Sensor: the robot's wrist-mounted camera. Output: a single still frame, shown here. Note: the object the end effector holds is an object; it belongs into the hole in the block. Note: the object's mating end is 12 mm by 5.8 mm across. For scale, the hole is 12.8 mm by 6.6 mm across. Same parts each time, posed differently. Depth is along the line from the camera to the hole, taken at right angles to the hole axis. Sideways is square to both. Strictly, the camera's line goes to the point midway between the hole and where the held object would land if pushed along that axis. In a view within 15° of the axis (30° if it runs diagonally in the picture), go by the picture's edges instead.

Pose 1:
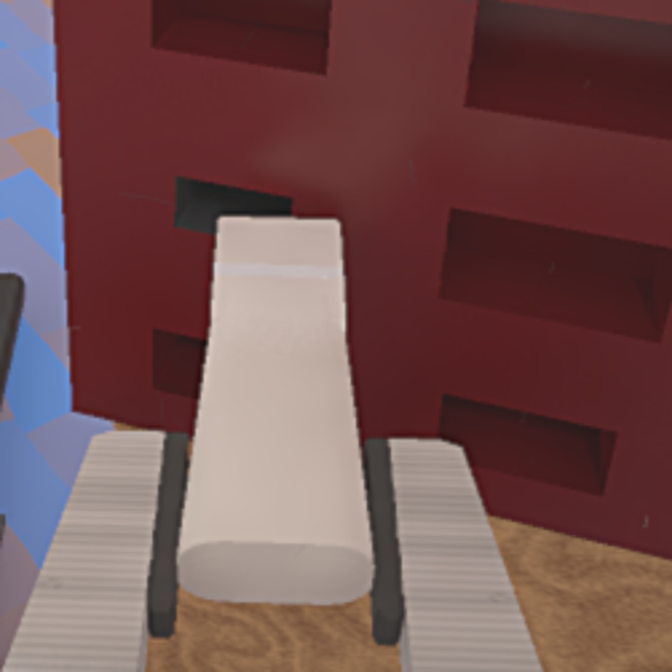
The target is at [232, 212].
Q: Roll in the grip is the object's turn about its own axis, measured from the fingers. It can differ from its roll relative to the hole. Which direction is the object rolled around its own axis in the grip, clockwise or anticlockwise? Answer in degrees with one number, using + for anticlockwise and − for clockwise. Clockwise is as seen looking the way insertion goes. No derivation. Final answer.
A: 0

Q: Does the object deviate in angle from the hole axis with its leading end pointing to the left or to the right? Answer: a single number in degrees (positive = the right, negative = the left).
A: -16

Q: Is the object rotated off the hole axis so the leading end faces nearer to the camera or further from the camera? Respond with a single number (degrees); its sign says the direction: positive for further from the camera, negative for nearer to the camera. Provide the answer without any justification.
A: -4

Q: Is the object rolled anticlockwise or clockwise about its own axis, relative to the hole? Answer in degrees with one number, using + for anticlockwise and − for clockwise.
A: 0
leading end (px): [278, 238]

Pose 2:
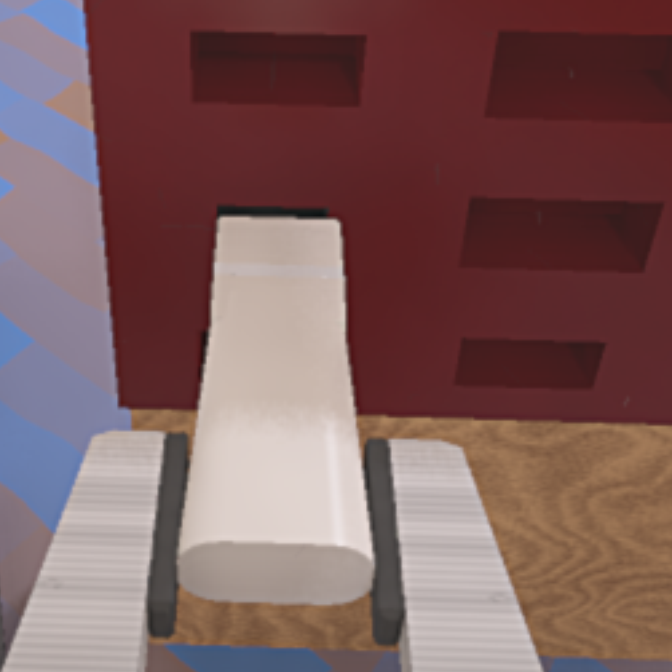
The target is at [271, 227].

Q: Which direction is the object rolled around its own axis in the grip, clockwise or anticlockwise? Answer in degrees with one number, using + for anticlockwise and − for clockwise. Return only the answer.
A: 0

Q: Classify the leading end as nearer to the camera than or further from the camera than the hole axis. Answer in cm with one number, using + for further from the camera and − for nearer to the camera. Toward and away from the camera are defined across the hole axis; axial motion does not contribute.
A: -0.9

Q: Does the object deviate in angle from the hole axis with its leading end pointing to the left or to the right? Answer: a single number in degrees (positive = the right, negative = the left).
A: 0

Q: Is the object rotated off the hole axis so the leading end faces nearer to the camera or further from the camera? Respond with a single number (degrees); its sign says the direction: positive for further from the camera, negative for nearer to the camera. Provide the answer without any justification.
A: 0

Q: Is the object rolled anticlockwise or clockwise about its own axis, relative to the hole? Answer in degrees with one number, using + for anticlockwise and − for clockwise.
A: 0
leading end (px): [278, 238]
